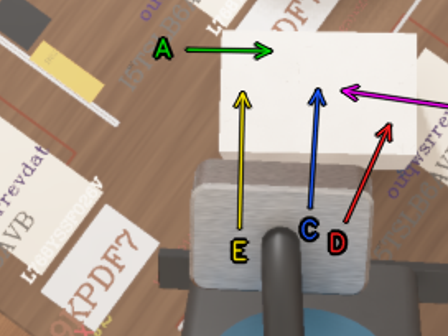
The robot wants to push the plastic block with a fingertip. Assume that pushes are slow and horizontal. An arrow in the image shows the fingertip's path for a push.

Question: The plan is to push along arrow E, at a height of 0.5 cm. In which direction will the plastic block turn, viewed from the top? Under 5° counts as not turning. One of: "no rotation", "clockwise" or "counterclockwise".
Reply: clockwise
